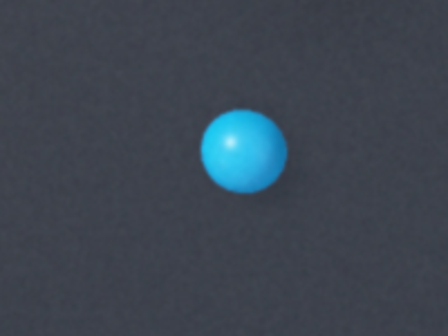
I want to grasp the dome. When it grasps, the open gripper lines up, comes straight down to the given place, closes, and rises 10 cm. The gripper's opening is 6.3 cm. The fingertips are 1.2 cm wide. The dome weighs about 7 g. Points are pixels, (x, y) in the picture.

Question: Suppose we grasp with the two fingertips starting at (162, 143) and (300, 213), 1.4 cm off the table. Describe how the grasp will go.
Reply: It slips out of the fingers as they lift.
